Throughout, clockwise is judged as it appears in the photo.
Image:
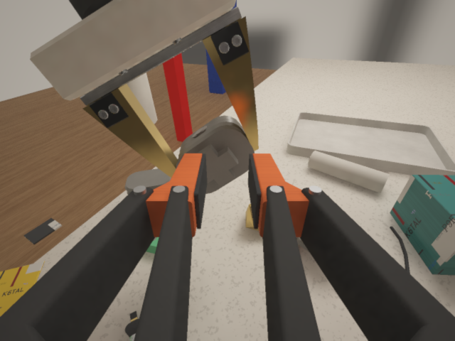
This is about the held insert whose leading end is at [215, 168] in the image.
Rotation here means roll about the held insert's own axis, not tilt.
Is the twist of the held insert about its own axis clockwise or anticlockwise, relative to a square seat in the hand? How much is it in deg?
Anticlockwise, 9 degrees
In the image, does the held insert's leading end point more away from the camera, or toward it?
Toward
